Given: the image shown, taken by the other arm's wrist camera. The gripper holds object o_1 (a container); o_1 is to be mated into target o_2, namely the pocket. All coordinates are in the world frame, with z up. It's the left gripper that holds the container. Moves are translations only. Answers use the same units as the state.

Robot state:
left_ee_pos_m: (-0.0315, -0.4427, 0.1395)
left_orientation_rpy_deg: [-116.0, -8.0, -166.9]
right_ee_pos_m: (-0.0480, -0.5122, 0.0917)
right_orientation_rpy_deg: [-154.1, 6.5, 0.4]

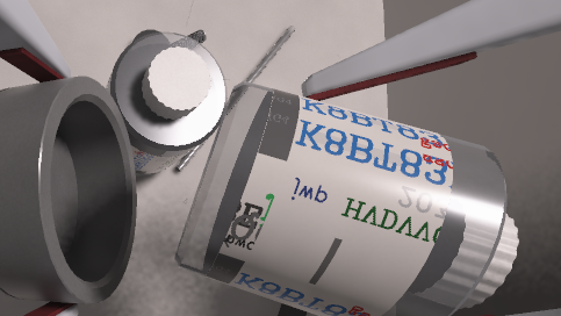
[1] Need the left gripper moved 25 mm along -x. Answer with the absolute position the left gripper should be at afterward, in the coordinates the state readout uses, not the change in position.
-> (-0.0565, -0.4427, 0.1395)
